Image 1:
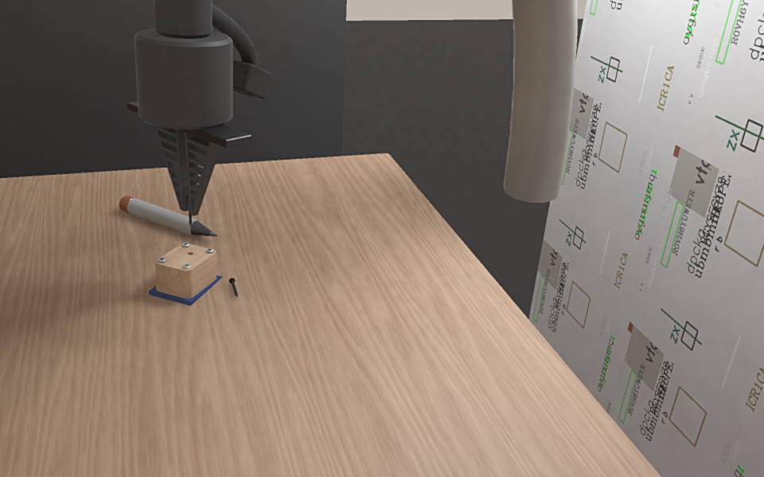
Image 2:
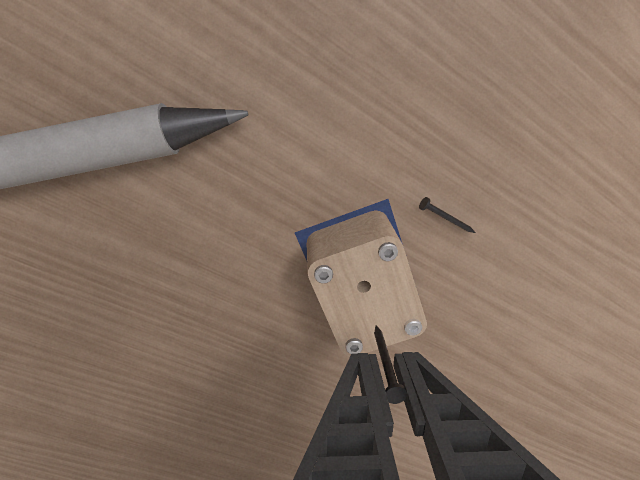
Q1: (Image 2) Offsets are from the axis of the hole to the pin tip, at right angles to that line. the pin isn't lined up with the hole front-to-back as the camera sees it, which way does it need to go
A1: back, away from the camera
